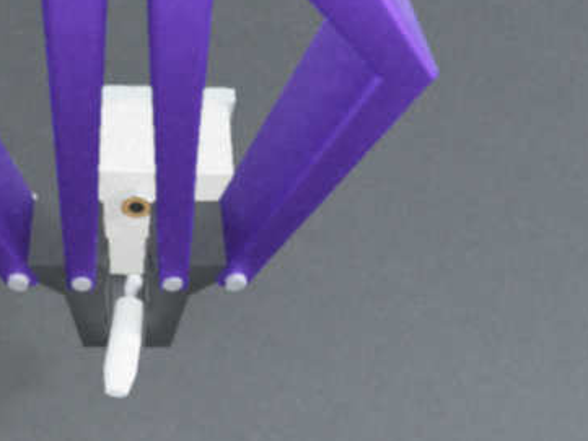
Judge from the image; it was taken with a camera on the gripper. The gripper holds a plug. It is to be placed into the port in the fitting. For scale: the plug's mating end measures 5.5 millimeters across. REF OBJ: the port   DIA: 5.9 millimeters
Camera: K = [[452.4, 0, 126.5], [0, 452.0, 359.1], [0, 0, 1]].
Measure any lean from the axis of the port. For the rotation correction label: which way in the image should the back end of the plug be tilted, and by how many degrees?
Right, 6°
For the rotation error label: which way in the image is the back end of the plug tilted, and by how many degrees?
Left, 6°
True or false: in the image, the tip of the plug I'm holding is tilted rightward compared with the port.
True
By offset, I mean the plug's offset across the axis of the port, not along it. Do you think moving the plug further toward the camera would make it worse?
No
